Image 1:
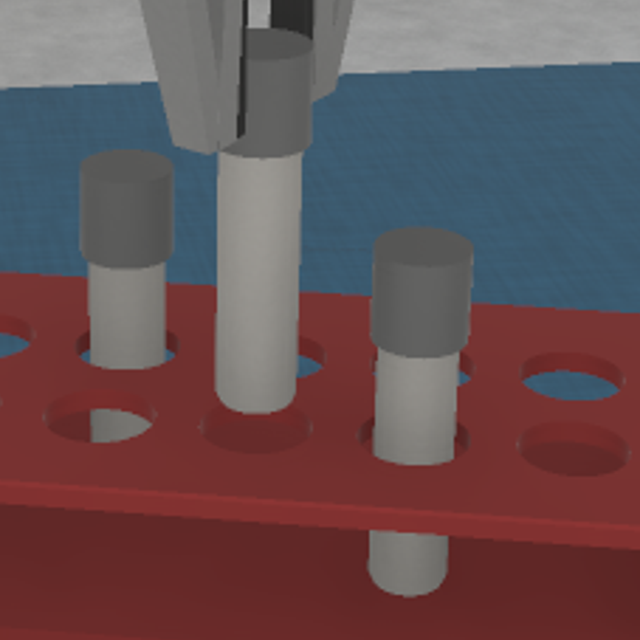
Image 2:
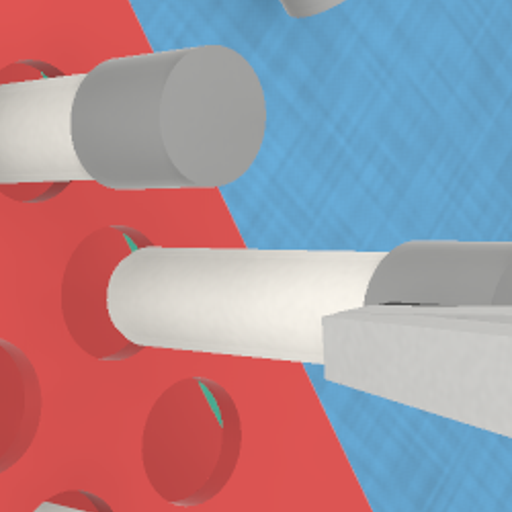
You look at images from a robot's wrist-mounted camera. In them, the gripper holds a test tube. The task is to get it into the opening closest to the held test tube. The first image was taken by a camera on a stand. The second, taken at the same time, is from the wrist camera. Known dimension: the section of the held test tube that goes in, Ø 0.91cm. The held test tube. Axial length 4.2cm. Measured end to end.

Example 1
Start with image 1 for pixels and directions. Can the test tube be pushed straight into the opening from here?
Yes. It's lined up and straight, so guide it straight in.

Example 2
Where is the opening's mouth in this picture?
(256, 426)

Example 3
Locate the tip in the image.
(255, 396)

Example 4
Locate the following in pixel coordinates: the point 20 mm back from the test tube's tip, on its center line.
(258, 233)

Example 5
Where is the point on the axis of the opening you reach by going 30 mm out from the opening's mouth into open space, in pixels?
(260, 181)

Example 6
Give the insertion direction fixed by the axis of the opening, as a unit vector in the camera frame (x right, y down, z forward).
[-0.03, 0.93, 0.38]

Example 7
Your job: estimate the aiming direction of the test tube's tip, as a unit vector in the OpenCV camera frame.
[-0.03, 0.93, 0.38]

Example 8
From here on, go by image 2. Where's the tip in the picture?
(141, 296)

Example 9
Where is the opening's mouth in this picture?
(115, 293)

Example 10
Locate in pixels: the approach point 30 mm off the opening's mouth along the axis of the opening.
(364, 308)

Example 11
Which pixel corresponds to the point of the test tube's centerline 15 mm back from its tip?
(259, 303)

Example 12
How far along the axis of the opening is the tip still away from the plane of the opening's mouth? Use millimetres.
4 mm

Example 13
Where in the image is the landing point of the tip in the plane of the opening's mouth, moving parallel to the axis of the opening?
(115, 294)

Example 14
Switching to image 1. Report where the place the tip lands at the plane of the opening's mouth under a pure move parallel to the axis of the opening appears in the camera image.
(255, 425)

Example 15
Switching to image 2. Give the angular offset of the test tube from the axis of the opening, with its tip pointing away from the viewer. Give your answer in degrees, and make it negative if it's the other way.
0
